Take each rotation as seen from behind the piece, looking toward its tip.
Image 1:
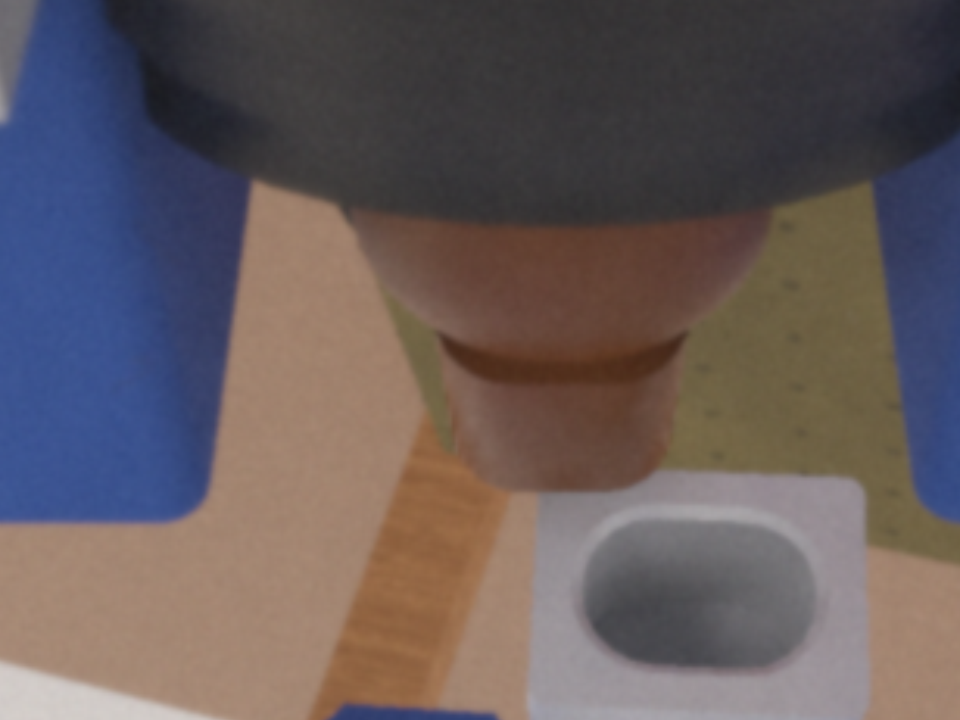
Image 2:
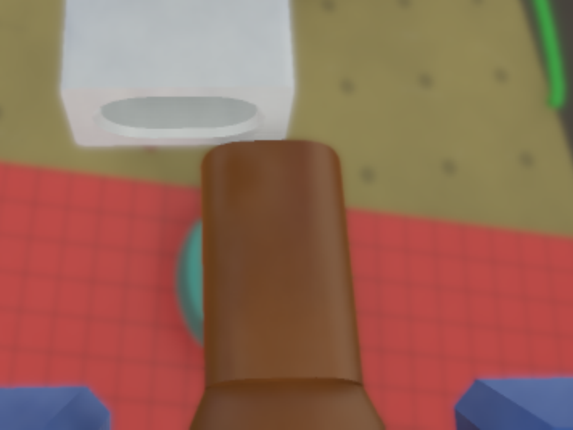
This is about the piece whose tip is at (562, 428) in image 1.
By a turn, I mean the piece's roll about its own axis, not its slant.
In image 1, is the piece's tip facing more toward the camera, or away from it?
Away
